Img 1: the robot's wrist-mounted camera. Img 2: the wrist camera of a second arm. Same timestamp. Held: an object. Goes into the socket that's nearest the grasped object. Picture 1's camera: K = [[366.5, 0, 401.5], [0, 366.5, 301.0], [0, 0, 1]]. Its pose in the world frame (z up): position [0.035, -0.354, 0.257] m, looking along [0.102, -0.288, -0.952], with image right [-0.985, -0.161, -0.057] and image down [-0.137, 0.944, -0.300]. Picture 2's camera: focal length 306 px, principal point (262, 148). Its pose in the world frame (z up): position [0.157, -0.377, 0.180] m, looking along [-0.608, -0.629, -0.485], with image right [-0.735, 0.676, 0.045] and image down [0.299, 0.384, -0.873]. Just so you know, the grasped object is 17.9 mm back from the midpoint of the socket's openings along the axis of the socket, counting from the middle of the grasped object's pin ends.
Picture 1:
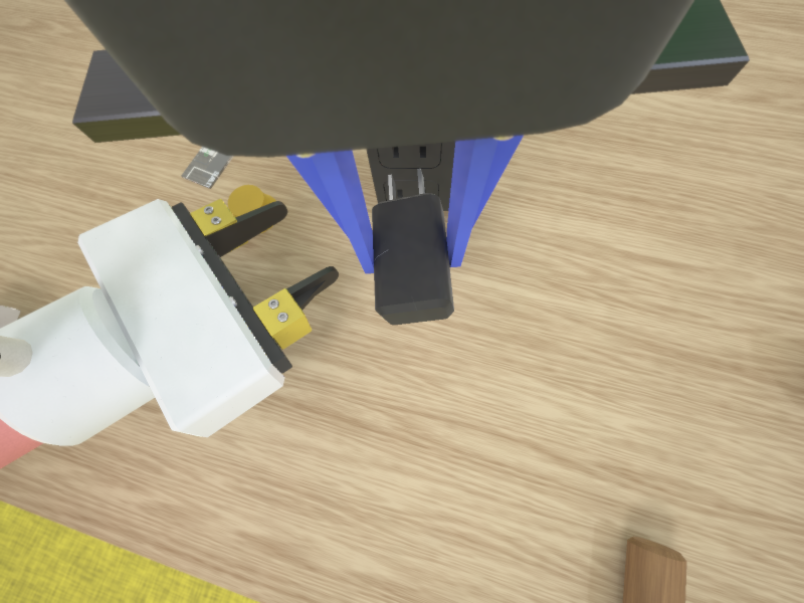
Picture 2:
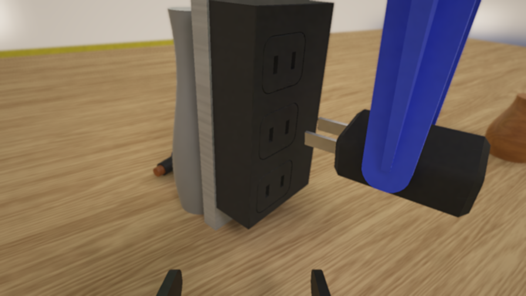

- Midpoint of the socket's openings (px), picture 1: (409, 152)
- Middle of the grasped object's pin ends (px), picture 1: (405, 175)
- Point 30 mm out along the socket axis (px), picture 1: (406, 208)
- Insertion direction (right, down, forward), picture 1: [0.05, -0.95, 0.30]
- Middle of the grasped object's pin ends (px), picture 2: (311, 130)
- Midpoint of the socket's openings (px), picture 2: (279, 131)
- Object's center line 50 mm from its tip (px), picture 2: (435, 165)
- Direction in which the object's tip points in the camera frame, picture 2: [-0.82, -0.29, 0.49]
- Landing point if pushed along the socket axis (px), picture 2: (279, 118)
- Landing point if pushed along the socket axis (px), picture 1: (407, 141)
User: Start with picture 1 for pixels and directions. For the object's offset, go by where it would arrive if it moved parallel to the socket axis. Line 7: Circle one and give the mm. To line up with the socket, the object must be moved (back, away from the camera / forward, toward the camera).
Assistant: Back, away from the camera, 7 mm
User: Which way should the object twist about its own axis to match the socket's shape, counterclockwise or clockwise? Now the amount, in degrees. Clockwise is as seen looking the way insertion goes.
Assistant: Clockwise, 11°
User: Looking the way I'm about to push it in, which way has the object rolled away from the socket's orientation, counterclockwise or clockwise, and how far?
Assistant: Counterclockwise, 11°.
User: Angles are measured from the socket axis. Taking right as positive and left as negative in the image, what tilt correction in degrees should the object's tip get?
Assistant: 6°
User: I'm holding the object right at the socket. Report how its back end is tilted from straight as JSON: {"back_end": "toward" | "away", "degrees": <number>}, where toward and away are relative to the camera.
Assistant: {"back_end": "toward", "degrees": 2}
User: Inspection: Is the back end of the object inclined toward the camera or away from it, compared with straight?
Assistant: The back end is inclined 2° toward the camera.
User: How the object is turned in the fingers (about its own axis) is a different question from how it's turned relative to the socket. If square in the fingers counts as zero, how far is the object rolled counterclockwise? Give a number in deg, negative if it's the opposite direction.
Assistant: 11
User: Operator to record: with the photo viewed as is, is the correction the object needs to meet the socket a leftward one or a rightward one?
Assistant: Rightward
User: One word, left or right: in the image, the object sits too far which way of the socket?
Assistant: left
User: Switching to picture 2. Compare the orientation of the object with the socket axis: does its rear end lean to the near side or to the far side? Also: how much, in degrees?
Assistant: Far side, 5°
